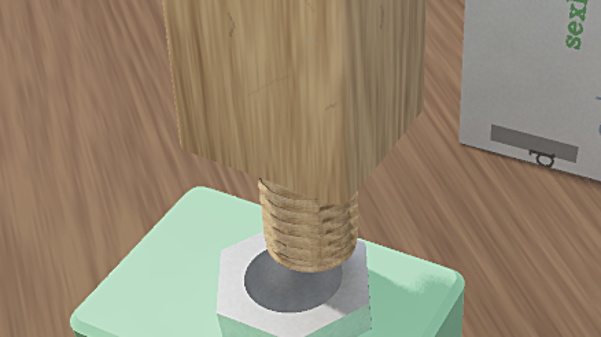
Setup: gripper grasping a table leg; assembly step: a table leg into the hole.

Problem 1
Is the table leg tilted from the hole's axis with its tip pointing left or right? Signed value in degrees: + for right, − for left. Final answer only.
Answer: -3

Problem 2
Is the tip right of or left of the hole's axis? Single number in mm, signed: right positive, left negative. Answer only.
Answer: +3.8

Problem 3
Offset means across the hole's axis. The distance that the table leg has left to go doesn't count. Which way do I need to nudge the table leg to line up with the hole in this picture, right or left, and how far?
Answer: Left, 3.8 mm

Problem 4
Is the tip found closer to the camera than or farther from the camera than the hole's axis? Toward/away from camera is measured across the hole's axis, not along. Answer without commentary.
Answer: Farther

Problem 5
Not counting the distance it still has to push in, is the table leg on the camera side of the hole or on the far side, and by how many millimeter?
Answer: On the far side, 3.9 mm.

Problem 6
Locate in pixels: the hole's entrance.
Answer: (293, 276)

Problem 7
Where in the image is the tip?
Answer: (311, 242)

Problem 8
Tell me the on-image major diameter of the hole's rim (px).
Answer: 99

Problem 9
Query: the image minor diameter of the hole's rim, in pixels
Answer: 70

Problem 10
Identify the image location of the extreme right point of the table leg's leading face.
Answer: (353, 238)

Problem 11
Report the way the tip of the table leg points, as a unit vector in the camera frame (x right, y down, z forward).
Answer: [-0.04, 0.63, 0.78]

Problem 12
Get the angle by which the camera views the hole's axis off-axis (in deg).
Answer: 44

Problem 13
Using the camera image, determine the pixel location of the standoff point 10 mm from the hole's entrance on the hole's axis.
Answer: (286, 233)

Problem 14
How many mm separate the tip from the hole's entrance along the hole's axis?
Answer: 3.6 mm

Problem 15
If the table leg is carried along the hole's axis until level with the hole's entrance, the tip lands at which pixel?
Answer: (313, 257)

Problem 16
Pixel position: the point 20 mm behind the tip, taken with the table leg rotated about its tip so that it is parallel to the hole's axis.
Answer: (299, 146)

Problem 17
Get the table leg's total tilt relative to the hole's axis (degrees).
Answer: 3
